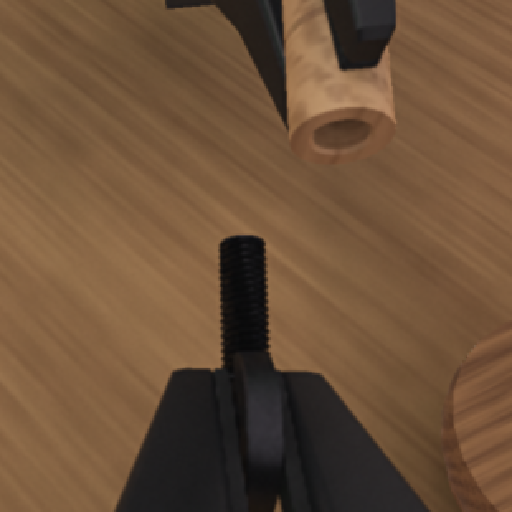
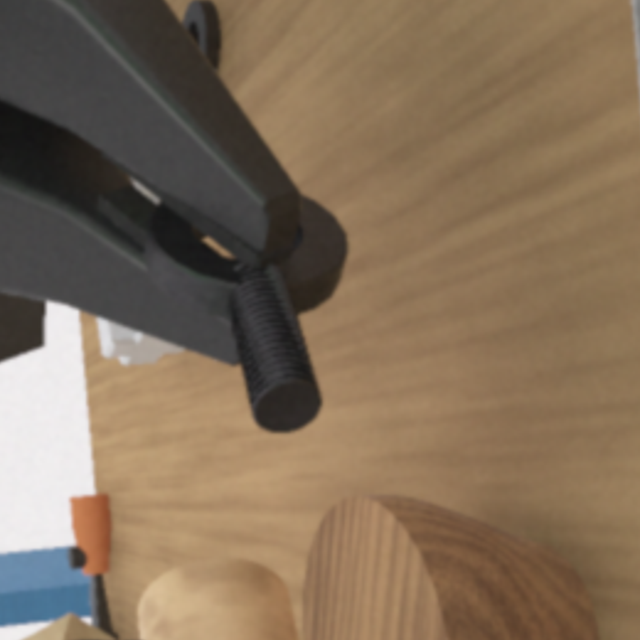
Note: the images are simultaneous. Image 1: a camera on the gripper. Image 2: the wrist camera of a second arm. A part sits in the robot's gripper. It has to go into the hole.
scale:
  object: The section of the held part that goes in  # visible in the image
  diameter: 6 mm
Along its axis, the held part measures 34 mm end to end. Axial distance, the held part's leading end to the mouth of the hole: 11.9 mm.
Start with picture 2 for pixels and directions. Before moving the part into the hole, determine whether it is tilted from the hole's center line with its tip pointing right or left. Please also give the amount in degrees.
Right, 1°
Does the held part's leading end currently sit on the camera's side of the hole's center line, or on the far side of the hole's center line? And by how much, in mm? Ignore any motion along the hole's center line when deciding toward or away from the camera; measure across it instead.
Camera's side, 9 mm
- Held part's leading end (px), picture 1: (241, 243)
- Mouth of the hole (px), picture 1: (341, 137)
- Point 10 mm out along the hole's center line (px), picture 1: (346, 210)
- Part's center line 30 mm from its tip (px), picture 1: (250, 484)
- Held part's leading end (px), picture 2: (287, 408)
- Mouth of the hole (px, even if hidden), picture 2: (213, 607)
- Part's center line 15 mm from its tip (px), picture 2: (259, 302)
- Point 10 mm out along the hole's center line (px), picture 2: (200, 521)
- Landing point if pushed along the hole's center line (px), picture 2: (312, 511)
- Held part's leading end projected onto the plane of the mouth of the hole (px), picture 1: (239, 160)
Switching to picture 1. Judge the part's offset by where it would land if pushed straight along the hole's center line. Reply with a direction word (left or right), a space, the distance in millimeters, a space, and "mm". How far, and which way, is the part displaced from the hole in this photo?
left 13 mm
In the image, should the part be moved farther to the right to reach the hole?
Yes
